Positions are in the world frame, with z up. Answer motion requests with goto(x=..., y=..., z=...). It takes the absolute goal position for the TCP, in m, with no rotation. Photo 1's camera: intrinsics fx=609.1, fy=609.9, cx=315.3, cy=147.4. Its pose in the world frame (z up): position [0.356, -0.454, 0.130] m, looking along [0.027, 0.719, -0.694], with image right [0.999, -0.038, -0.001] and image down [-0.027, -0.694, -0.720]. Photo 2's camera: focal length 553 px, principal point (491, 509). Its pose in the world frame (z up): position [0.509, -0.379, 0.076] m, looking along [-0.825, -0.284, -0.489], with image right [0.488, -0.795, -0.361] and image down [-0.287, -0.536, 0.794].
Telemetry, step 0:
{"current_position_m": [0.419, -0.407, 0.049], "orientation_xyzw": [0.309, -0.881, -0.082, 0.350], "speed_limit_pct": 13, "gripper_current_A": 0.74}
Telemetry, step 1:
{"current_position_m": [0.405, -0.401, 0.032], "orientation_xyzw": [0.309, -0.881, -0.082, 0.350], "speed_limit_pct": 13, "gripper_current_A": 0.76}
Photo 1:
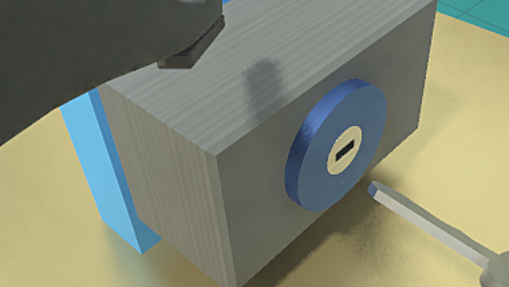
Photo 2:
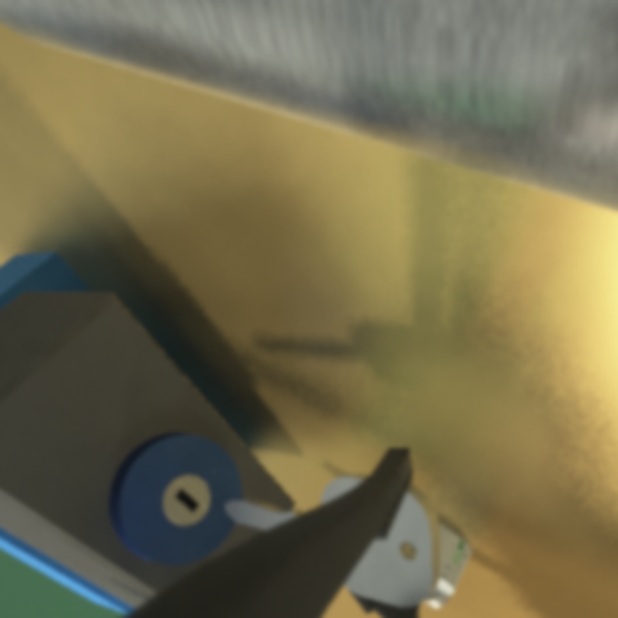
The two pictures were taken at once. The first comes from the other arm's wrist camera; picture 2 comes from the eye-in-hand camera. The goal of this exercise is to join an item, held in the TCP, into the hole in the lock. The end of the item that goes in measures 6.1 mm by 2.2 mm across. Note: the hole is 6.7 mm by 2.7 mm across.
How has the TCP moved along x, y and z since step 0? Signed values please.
[-0.014, 0.006, -0.017]

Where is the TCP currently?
[0.405, -0.401, 0.032]
